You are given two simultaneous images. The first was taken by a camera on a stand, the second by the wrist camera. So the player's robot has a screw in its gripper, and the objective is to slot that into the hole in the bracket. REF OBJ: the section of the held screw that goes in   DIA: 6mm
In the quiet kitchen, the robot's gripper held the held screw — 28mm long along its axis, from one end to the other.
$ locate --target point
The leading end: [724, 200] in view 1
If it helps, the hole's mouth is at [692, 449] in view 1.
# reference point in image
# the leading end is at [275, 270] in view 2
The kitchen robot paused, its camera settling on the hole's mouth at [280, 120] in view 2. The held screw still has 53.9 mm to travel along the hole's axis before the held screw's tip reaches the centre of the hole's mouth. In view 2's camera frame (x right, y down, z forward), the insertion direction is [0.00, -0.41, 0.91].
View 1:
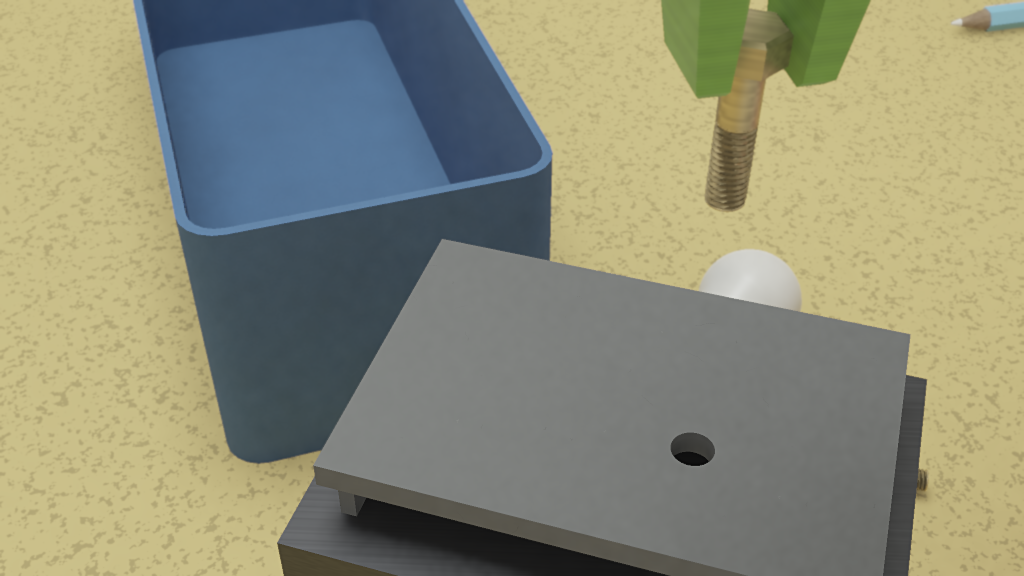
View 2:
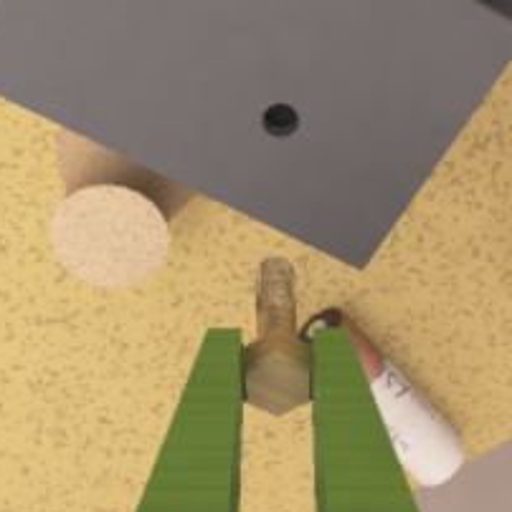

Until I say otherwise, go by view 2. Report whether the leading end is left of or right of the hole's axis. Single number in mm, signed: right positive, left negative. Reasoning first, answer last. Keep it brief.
Leading end at [275, 270], hole at [280, 120]
Gap along the axis ≈ 53.9 mm
Pushed straight in, it lands at [276, 124]
Its miss has a component of 4.4 px left
Scale that way ≈ 4.95 px/mm
Offset = 4.4 / 4.95 = 0.9 mm
Answer: -0.9

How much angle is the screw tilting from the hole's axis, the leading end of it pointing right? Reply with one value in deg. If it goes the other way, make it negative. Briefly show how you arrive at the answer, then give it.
Leading end at [275, 270]
20 mm back along its center line: [277, 350]
If it were straight, that would be at [275, 350]
The difference has a component of 1.6 px right
At about 7.3 px/mm, that's 1.6 / 7.3 = 0.2 mm
Its back end leans asin(0.2 / 20) = 1° that way, so its leading end points left
Answer: -1

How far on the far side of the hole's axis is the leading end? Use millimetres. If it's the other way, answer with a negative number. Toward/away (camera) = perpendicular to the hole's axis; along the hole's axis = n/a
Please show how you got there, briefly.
View 2: leading end at [275, 270], hole at [280, 120]
View 1: leading end at [724, 200], hole at [692, 449]
Let g be the gap along the axis, d the offset away from view 2's camera, and s the offset to the right in view 2
s ≈ -0.9 mm
In view 2 it looks 23.3 mm out along the axis: 0.42 g + 0.91 d = 23.3
In view 1 it looks 35.1 mm out along the axis: 0.67 g - 0.68 d + 0.3 s = 35.1
Solving: g = 53.6 mm, d = 0.8 mm
Answer: 0.8
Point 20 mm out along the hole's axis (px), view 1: [704, 365]
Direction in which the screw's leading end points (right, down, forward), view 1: [-0.01, 0.75, 0.66]
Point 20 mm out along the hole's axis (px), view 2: [280, 165]
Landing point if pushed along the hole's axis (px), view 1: [689, 454]

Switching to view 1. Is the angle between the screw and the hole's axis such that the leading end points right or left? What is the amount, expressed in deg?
1° left
